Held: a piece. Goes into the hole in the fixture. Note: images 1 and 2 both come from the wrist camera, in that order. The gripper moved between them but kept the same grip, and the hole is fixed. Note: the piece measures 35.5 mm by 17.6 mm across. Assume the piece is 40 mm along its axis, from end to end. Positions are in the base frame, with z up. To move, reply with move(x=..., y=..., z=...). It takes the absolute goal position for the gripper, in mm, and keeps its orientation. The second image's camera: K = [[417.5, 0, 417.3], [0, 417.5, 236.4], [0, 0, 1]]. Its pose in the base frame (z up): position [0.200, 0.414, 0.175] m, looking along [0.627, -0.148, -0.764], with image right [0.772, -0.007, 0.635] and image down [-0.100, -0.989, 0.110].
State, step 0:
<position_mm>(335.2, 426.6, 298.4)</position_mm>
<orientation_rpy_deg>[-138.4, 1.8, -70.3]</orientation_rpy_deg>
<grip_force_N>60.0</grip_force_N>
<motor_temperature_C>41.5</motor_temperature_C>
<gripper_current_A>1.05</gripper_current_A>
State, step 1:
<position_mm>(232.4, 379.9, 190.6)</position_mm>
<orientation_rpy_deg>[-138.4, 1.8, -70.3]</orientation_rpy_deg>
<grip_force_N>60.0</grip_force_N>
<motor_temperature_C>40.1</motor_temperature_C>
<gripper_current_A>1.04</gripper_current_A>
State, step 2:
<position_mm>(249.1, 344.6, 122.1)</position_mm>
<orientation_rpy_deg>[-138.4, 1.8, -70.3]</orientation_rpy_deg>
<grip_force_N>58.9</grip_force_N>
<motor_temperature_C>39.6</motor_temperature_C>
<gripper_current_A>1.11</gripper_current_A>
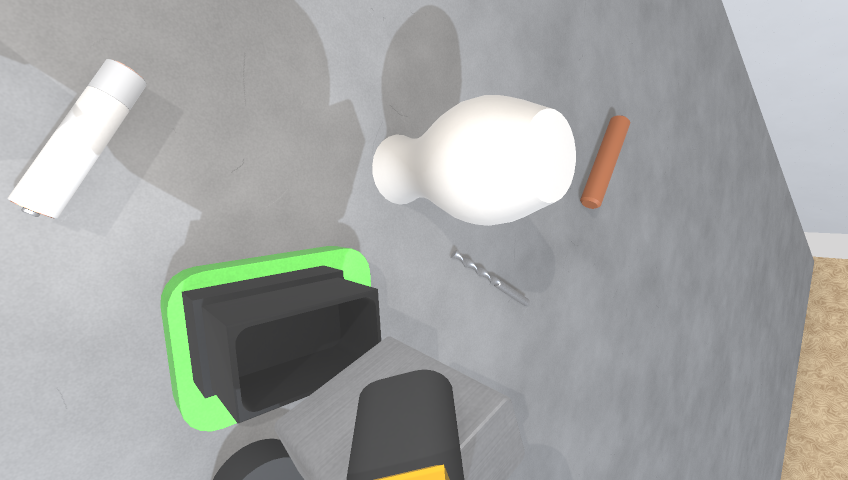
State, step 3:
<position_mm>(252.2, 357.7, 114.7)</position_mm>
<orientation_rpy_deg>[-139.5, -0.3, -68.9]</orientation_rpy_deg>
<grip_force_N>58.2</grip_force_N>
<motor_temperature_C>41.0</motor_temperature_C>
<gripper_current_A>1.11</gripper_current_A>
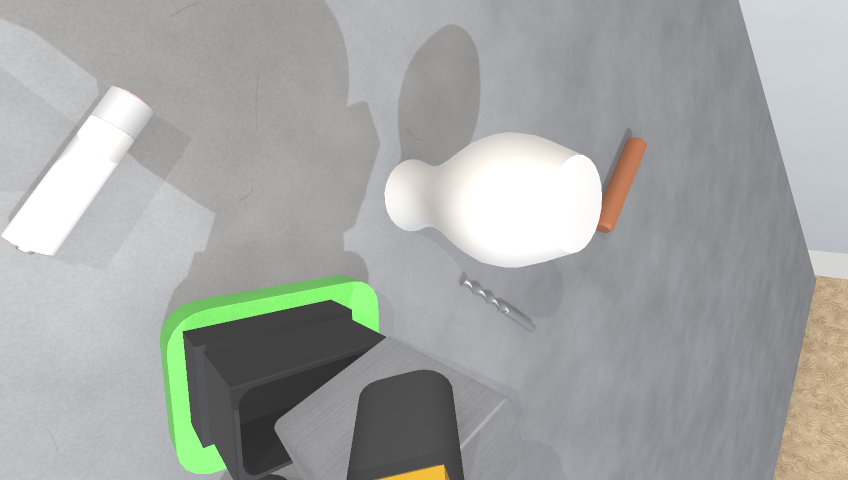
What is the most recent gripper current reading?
1.11 A
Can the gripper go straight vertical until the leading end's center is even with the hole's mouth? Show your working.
Now at (252.2, 357.7, 114.7)
Move by (0.0, 0.0, -1.9)
x: 252.2 + 0.0 = 252.2
y: 357.7 + 0.0 = 357.7
z: 114.7 - 1.9 = 112.8
Final answer: move(x=252.2, y=357.7, z=112.8)
